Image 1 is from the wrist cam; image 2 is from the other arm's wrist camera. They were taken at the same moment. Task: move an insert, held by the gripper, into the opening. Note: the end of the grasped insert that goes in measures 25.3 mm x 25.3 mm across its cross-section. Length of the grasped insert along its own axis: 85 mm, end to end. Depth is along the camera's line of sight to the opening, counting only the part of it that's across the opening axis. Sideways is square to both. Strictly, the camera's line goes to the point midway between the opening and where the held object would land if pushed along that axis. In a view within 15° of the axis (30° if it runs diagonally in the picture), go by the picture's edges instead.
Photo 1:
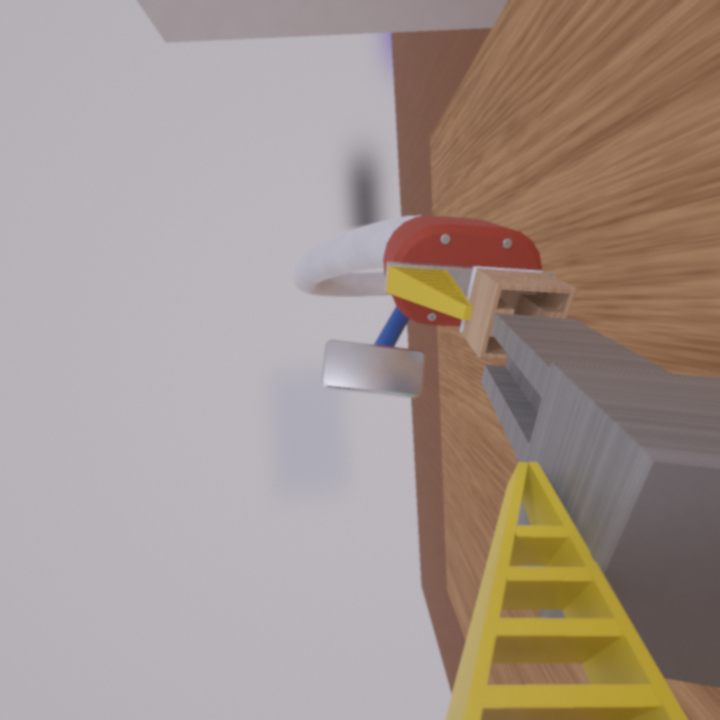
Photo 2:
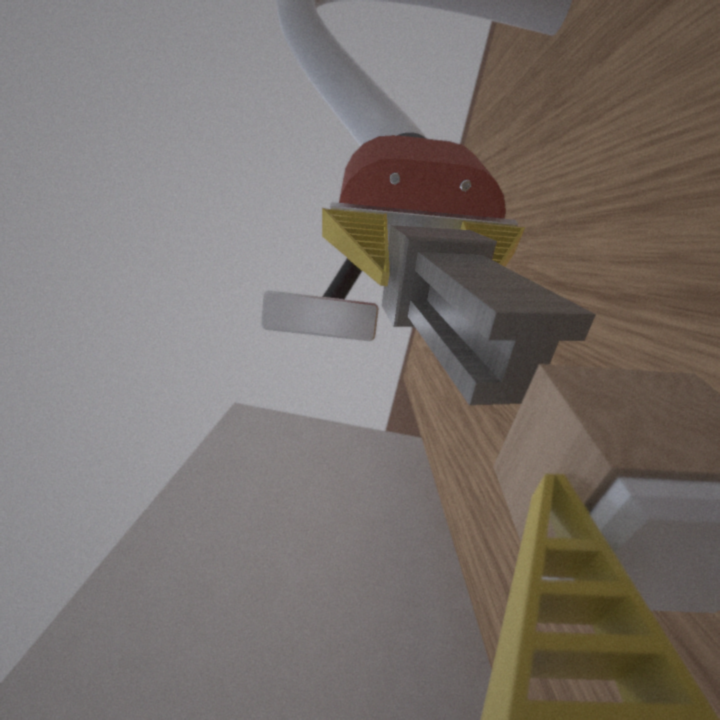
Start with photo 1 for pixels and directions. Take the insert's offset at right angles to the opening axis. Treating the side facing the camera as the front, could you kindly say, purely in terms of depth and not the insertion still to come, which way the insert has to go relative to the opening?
Toward the back
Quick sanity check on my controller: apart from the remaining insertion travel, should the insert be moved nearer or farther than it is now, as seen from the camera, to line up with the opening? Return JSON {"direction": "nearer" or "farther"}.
{"direction": "farther"}
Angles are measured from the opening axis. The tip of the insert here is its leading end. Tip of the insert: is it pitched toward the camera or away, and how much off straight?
Away, 11°
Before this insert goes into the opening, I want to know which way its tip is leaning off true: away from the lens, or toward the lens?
Away from the lens
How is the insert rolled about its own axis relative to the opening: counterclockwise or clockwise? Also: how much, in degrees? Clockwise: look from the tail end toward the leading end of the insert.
Counterclockwise, 1 deg
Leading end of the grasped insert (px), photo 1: (525, 352)
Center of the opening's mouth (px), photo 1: (526, 324)
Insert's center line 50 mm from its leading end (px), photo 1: (601, 432)
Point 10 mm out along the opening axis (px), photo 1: (538, 335)
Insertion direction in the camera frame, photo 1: [-0.02, -0.46, 0.89]
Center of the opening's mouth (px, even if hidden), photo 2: (582, 423)
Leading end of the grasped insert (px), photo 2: (529, 362)
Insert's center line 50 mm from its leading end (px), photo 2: (452, 294)
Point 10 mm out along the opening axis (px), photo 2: (560, 393)
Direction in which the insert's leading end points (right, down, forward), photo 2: [0.15, 0.49, -0.86]
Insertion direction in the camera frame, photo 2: [-0.01, 0.58, -0.82]
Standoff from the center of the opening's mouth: 16.4 mm
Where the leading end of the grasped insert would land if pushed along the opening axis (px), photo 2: (560, 408)
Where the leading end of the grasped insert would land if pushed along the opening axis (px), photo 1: (507, 333)
